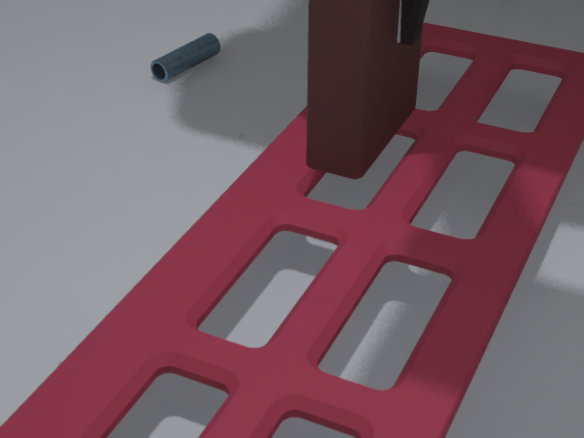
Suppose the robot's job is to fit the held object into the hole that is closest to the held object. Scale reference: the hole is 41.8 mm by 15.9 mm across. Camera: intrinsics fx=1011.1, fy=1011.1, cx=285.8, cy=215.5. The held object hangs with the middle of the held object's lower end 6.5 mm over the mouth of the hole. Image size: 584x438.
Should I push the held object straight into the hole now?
Yes. It's lined up and straight, so push it straight in.
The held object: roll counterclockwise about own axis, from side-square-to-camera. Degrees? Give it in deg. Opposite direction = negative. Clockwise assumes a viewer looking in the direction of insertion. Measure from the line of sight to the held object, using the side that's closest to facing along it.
-20
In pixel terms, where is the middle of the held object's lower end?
[363, 135]
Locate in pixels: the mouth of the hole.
[363, 157]
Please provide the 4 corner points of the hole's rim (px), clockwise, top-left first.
[365, 114], [420, 127], [361, 207], [300, 190]
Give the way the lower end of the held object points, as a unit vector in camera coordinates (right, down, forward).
[0.00, 0.82, 0.57]
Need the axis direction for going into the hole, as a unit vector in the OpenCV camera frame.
[0.00, 0.82, 0.57]
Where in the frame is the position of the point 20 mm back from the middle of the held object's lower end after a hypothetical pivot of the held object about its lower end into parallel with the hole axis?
[367, 62]
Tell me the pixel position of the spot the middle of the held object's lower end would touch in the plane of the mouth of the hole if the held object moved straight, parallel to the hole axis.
[362, 157]
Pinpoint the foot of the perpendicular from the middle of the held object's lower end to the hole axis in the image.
[364, 135]
